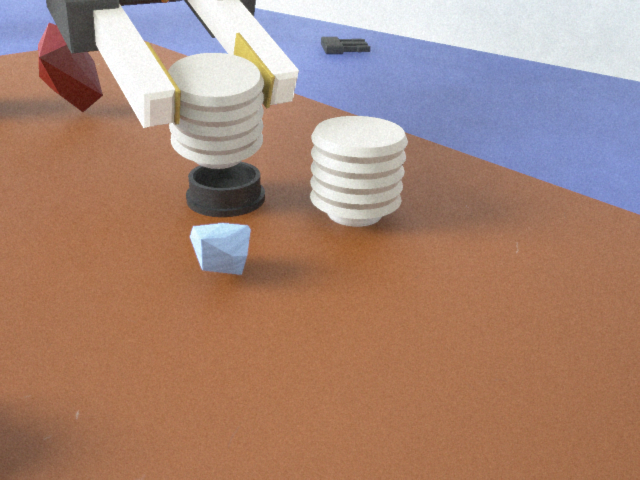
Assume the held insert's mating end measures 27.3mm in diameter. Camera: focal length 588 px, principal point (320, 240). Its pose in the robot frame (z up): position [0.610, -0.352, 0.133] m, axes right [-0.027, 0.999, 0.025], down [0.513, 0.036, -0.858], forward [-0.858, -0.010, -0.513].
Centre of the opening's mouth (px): (224, 174)
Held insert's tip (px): (218, 152)
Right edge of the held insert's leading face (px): (245, 151)
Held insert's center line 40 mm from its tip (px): (214, 76)
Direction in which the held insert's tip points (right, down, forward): [-0.08, 0.73, 0.68]
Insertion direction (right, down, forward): [-0.03, 0.86, 0.51]
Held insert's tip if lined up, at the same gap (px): (223, 156)
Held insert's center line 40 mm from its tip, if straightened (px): (212, 68)
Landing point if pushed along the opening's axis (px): (219, 170)

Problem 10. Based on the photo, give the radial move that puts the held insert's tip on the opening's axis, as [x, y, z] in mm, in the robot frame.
[4.2, 3.2, 0.0]

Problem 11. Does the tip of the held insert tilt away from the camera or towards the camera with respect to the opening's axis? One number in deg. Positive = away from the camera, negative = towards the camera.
12

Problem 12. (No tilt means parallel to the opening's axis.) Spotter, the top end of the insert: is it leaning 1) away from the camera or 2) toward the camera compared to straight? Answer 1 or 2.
2

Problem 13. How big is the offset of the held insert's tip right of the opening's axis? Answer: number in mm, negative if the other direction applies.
-2.3

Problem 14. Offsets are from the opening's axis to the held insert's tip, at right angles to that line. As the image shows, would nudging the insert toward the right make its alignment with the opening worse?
No

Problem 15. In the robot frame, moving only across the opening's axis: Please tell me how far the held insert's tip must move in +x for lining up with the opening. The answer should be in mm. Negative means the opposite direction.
4.2

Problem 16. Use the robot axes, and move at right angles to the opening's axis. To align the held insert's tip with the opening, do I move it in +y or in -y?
+y

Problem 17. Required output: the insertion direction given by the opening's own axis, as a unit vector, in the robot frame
[0.00, 0.00, -1.00]

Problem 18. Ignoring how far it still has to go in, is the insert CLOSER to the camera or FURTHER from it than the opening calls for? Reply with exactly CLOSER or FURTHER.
FURTHER

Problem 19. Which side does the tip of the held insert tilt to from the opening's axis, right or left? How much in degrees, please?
Left, 1°
